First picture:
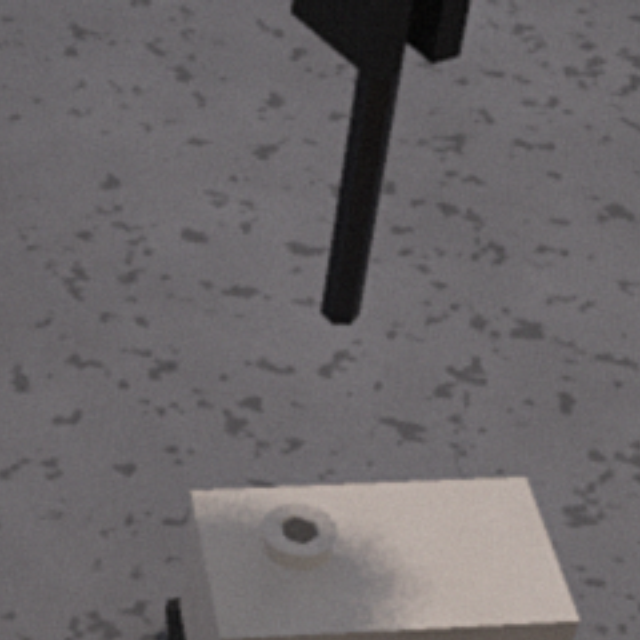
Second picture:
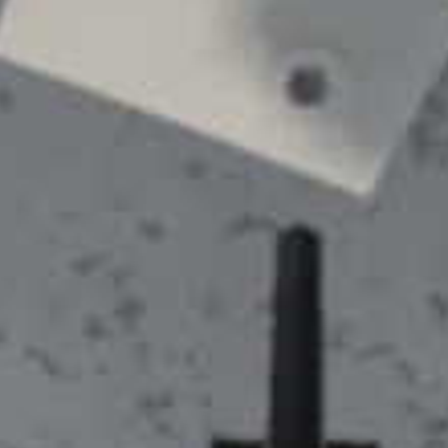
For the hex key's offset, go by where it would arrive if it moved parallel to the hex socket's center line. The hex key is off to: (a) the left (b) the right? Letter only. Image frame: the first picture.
b
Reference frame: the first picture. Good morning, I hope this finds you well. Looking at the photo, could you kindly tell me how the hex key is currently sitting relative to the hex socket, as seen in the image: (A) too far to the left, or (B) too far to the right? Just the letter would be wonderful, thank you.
B
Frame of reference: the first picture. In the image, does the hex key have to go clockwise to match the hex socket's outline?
Yes.
